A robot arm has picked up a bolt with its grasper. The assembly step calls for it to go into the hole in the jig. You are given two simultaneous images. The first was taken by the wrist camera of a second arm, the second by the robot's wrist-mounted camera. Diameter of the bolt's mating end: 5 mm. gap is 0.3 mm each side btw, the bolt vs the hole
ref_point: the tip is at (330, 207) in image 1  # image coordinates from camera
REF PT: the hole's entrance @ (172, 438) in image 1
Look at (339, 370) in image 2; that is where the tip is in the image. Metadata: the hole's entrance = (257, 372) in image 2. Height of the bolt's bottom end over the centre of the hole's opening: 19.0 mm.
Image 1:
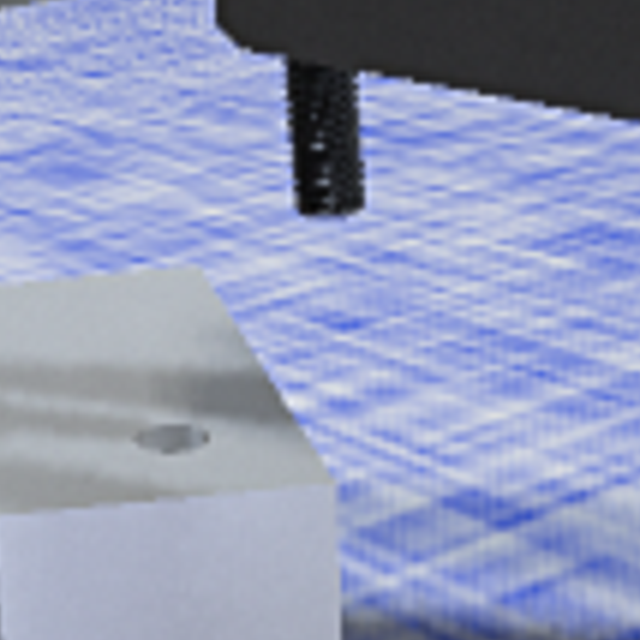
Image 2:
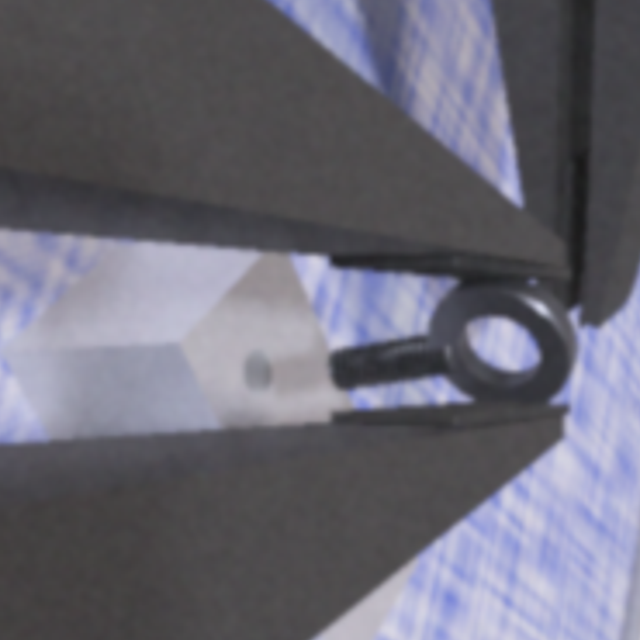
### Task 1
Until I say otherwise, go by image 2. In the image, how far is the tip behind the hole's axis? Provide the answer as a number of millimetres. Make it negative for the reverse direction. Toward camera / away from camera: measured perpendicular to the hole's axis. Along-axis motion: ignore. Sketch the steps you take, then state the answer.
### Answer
Image 2: tip at (339, 370), hole at (257, 372)
Image 1: tip at (330, 207), hole at (172, 438)
Let g be the gap along the axis, d the offset away from image 2's camera, and s the offset downward in image 2
s ≈ 0.1 mm
In image 2 it looks 8.3 mm out along the axis: 0.82 g + 0.57 d = 8.3
In image 1 it looks 11.7 mm across the axis (right is positive): -0.9 d + 0.43 s = 11.7
Solving: g = 19.1 mm, d = -13.0 mm
Answer: -13.0
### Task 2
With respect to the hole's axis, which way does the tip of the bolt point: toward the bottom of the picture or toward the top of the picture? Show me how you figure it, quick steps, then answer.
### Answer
Tip at (339, 370)
20 mm back along its center line: (506, 343)
If it were straight, that would be at (508, 363)
The difference has a component of 19.5 px toward the top of the picture
At about 9.49 px/mm, that's 19.5 / 9.49 = 2.1 mm
Its rear end leans asin(2.1 / 20) = 6° that way, so its tip points toward the bottom of the picture
Answer: Down
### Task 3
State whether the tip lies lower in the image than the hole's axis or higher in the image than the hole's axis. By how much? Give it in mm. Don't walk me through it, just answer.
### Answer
Lower, 0.1 mm
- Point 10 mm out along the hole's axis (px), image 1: (165, 314)
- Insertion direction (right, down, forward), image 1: [0.11, 0.95, 0.29]
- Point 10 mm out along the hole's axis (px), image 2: (331, 369)
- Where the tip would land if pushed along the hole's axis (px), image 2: (188, 376)
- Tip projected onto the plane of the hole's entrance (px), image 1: (338, 460)
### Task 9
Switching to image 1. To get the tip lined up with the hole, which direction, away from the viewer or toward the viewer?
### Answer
Away
